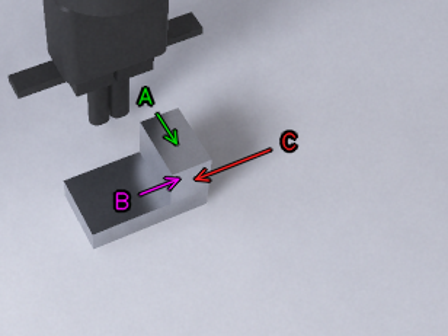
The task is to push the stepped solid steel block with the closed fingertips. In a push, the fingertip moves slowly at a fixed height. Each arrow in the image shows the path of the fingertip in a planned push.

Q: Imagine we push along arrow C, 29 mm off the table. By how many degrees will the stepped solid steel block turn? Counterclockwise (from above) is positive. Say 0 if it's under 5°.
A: -21
